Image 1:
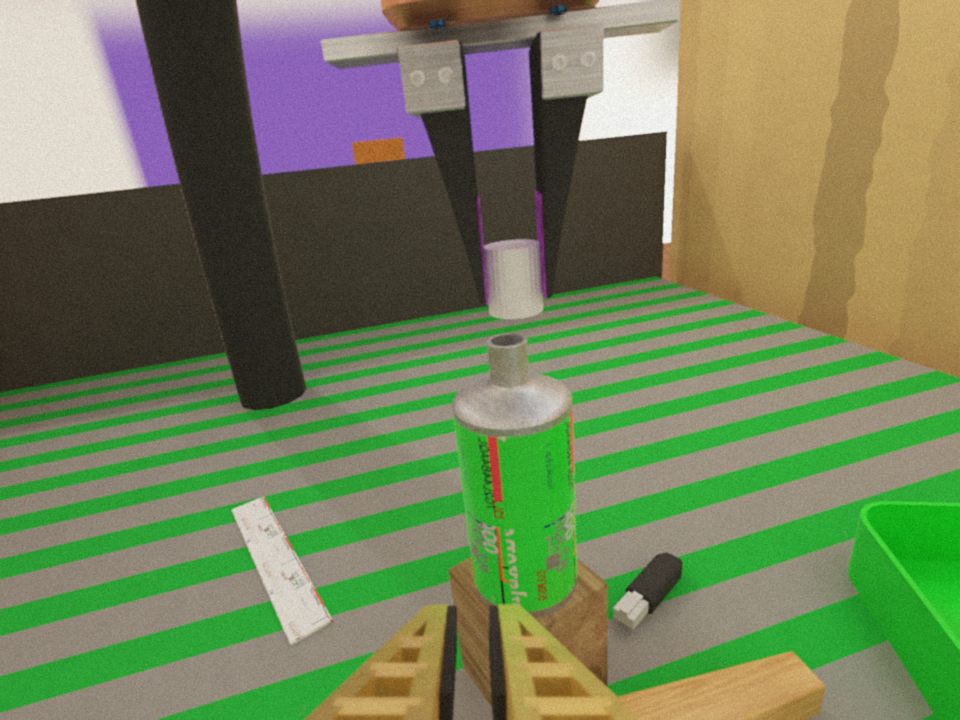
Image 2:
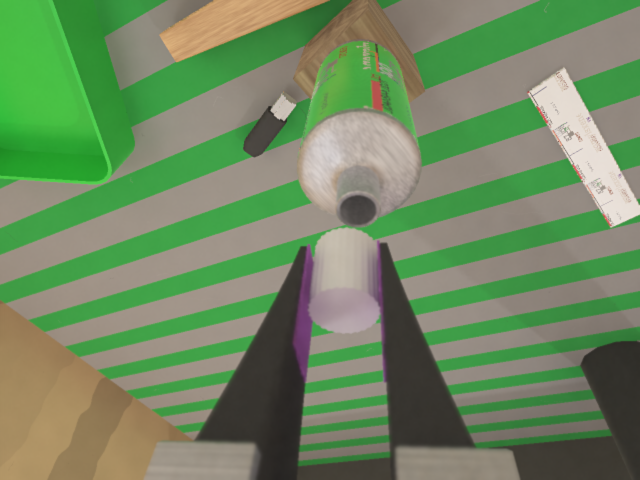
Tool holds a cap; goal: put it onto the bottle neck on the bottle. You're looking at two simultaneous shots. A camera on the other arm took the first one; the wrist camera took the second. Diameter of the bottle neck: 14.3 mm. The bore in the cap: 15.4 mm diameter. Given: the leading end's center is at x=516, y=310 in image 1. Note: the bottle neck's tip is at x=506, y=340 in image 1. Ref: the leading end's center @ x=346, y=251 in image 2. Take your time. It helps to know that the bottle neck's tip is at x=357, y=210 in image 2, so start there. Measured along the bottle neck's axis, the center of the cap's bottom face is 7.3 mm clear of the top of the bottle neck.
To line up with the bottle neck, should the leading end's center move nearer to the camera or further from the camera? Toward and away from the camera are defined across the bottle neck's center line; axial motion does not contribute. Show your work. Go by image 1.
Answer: Image 1: leading end at x=516, y=310, bottle neck at x=506, y=340
Image 2: leading end at x=346, y=251, bottle neck at x=357, y=210
Let g be the gap along the axis, d the offset away from image 1's camera, and s the offset to the right in image 1
s ≈ 4.1 mm
In image 1 it looks 10.6 mm out along the axis: 0.94 g + 0.35 d = 10.6
In image 2 it looks 13.2 mm out along the axis: 0.59 g + 0.8 d + 0.04 s = 13.2
Solving: g = 7.2 mm, d = 11.0 mm
Answer: Nearer
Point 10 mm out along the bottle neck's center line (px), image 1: x=504, y=313
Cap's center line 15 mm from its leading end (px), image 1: x=513, y=270
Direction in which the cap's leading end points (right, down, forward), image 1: [0.10, 0.92, 0.37]
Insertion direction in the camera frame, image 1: [0.10, 0.92, 0.37]
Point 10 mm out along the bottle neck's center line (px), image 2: x=357, y=230
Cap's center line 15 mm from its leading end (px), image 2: x=344, y=286
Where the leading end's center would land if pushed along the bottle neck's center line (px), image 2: x=346, y=237
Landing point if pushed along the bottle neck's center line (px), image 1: x=517, y=329

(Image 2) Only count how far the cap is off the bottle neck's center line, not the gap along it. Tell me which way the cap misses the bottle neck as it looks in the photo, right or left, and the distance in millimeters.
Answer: Left, 3.4 millimeters

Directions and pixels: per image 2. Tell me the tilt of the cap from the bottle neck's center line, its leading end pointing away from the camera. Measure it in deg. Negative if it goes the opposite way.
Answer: 0
